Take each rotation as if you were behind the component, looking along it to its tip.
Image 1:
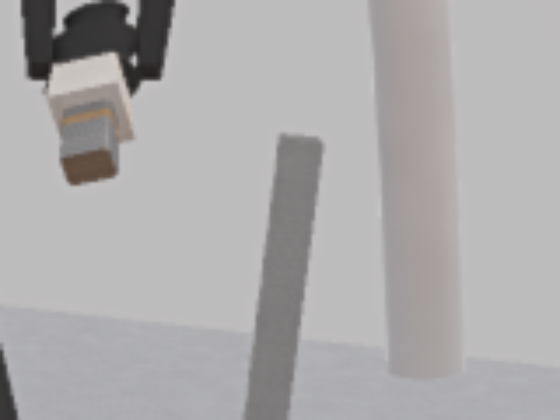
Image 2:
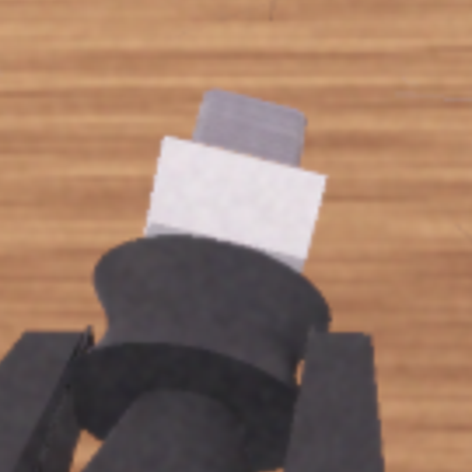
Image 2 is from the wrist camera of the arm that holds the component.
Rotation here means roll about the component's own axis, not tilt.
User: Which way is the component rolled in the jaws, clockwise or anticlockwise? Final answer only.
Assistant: clockwise
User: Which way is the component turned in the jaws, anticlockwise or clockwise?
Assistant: clockwise
